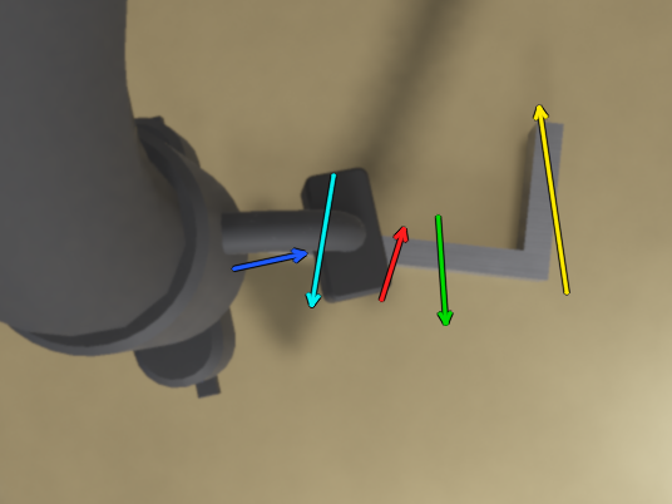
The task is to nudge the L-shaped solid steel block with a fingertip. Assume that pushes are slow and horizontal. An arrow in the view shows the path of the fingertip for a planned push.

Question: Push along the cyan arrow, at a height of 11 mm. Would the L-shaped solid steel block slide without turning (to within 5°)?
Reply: No.
